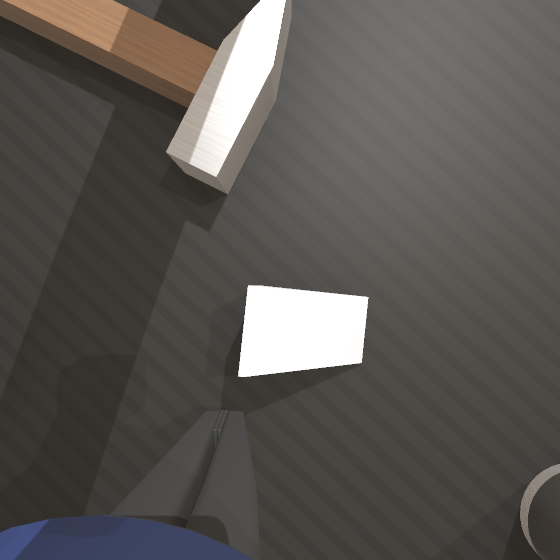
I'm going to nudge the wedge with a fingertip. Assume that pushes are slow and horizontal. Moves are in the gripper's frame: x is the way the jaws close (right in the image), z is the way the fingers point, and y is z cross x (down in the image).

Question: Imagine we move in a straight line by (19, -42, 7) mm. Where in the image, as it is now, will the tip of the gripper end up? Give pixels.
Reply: (266, 328)

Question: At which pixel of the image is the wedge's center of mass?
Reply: (294, 325)

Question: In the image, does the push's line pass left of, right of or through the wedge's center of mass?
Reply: Left of it

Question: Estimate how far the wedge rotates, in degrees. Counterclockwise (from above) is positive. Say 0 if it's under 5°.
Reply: -21

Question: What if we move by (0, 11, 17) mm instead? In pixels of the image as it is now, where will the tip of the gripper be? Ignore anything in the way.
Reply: (232, 420)

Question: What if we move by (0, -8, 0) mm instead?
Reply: (224, 406)

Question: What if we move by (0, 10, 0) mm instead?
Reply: (225, 441)

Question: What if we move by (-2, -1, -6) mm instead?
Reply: (216, 428)
